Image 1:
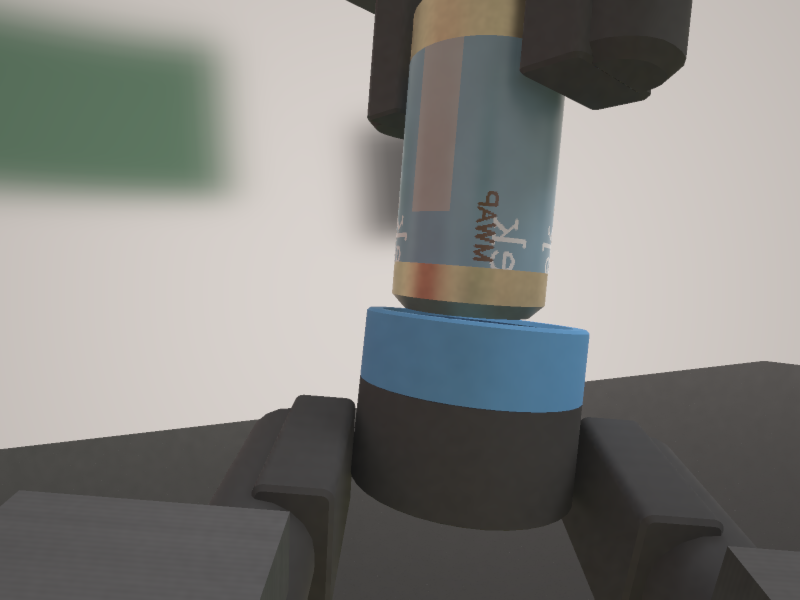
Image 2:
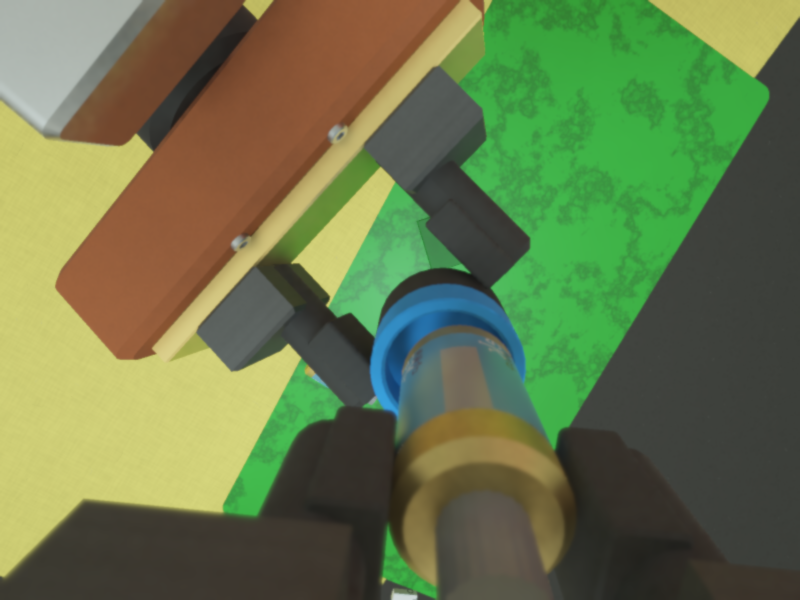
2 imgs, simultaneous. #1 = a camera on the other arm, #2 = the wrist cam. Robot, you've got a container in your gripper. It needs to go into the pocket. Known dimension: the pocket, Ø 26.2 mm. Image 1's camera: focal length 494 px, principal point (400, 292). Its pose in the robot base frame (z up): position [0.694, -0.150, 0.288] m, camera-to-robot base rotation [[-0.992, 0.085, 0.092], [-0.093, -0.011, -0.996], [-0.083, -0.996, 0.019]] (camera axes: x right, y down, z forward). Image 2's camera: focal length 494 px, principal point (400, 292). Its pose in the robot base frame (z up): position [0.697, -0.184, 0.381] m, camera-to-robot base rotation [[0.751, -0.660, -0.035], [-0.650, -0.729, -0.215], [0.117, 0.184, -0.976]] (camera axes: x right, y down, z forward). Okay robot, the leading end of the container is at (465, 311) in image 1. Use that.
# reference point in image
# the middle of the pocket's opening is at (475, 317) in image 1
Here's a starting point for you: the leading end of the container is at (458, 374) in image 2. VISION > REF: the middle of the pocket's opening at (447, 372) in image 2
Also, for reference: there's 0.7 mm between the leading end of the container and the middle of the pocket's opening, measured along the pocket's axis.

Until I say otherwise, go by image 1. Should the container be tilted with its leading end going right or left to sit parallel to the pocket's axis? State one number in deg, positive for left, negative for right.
1.0

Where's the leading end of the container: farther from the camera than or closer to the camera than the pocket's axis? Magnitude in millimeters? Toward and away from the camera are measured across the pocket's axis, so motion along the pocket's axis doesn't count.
1 mm farther

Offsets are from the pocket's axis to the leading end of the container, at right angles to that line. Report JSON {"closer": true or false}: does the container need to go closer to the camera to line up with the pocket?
{"closer": true}

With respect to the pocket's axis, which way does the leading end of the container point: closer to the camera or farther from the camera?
Farther
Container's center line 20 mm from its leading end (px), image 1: (477, 179)
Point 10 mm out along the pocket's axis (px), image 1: (482, 250)
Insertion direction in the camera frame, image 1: [-0.10, 0.99, 0.00]
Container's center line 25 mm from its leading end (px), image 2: (468, 440)
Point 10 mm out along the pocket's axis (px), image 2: (451, 396)
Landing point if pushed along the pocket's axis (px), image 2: (457, 373)
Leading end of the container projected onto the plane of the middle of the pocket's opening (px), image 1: (465, 316)
